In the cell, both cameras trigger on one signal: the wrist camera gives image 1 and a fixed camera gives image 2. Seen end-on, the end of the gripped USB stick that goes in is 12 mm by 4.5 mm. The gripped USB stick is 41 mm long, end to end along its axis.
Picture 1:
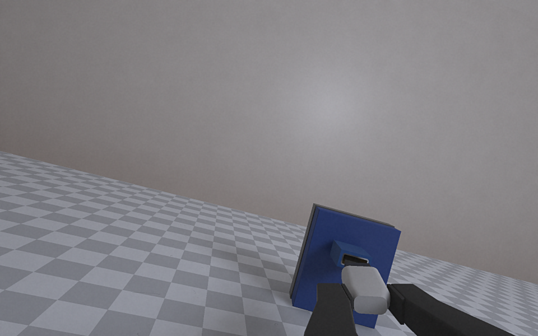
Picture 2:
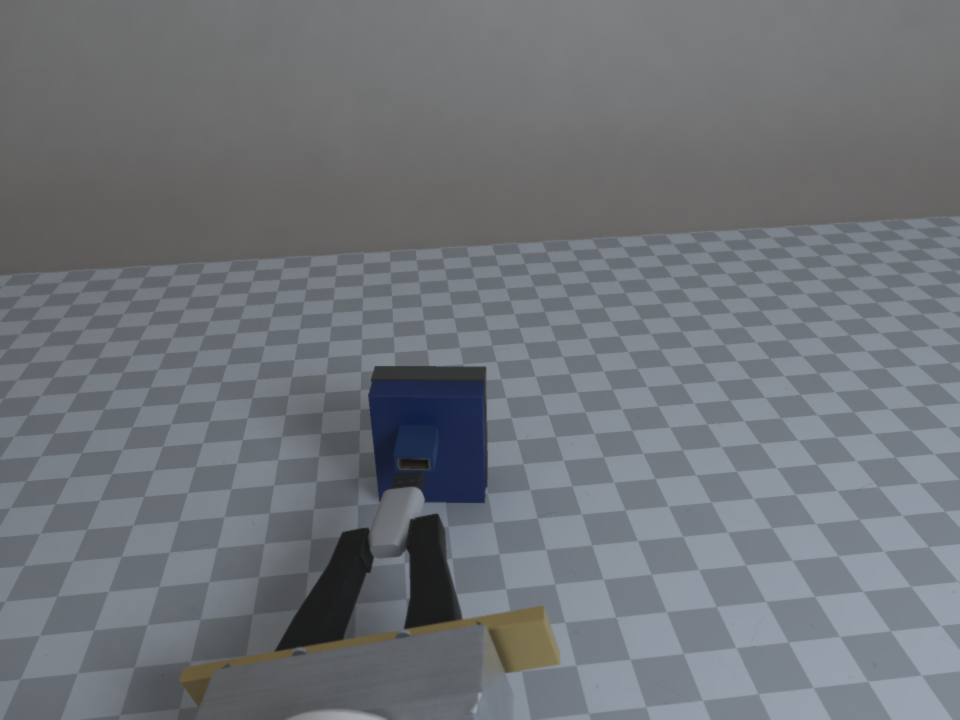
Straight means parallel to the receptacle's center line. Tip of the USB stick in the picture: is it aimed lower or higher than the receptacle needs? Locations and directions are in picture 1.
higher

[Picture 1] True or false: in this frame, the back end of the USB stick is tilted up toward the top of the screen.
False

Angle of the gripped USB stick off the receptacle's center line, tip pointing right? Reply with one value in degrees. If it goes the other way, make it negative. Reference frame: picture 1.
7

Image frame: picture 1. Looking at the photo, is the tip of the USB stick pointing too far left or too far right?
It's pointing too far right.

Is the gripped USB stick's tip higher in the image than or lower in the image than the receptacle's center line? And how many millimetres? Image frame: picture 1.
lower, 0.5 mm

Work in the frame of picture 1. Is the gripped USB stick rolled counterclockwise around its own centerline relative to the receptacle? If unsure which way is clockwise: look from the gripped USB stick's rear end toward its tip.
yes

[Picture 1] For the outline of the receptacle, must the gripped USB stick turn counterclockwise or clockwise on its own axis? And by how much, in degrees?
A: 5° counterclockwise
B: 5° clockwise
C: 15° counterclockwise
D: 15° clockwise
D
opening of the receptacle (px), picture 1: (354, 261)
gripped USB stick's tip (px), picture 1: (356, 267)
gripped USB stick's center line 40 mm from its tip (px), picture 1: (369, 303)
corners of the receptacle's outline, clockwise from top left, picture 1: (344, 254), (367, 260), (365, 269), (341, 263)
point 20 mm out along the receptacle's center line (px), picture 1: (365, 274)
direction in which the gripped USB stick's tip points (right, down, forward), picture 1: [0.14, -0.04, 0.99]
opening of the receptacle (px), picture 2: (413, 464)
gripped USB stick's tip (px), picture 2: (410, 475)
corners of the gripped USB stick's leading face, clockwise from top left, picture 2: (395, 473), (422, 470), (426, 478), (399, 481)
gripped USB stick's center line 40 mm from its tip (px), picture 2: (386, 548)
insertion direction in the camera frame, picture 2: [0.04, -0.50, 0.86]
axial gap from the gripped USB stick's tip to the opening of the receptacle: 7.0 mm
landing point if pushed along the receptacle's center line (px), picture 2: (412, 465)
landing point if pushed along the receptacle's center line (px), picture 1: (353, 262)

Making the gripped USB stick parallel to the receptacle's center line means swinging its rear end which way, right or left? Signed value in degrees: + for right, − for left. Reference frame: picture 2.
5

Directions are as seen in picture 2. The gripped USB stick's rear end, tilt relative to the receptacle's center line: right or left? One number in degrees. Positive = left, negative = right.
5

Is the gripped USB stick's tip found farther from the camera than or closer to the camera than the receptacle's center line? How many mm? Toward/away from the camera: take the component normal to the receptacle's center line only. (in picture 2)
farther, 0.8 mm
